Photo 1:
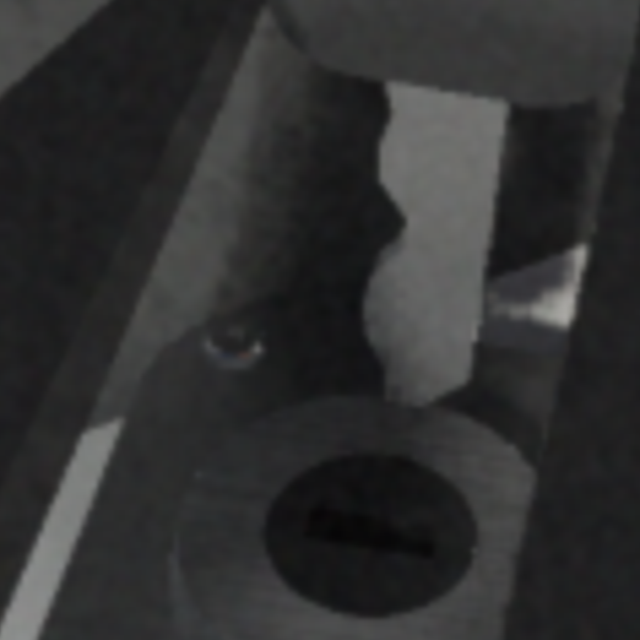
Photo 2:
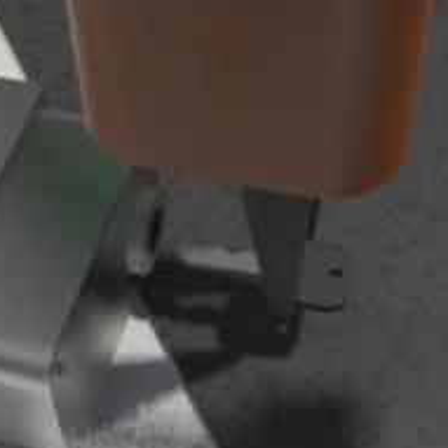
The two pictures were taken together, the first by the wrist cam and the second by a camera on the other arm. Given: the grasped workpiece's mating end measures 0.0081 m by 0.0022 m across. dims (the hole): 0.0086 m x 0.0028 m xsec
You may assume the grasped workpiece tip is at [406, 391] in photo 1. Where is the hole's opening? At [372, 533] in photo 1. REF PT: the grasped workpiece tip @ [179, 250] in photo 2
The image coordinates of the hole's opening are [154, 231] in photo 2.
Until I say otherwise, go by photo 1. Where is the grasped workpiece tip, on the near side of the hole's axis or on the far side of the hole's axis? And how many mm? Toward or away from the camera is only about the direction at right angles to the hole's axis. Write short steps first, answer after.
Photo 1: tip at [406, 391], hole at [372, 533]
Photo 2: tip at [179, 250], hole at [154, 231]
Let g be the gap along the axis, d the offset away from photo 1's camera, and s the offset to the right in photo 1
s ≈ 0.4 mm
In photo 1 it looks 9.5 mm out along the axis: 0.65 g + 0.76 d = 9.5
In photo 2 it looks 8.2 mm out along the axis: 0.98 g + 0.18 d - 0.12 s = 8.2
Solving: g = 7.3 mm, d = 6.3 mm
So: 6.3 mm to the far side
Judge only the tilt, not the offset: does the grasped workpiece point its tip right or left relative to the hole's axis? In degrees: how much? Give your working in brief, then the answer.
Tip at [406, 391]
30 mm back along its center line: [450, 46]
If it were straight, that would be at [475, 54]
The difference has a component of 26.4 px left
At about 16.56 px/mm, that's 26.4 / 16.56 = 1.6 mm
Its back end leans asin(1.6 / 30) = 3° that way, so its tip points right
So: 3° right
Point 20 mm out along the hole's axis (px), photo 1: [414, 322]
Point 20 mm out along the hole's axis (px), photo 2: [222, 246]
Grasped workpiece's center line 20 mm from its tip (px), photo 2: [247, 262]
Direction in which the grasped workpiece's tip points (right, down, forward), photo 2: [-0.97, -0.18, 0.19]
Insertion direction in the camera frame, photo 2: [-0.95, -0.21, 0.22]
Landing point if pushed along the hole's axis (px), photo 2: [155, 245]
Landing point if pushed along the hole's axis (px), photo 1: [391, 464]
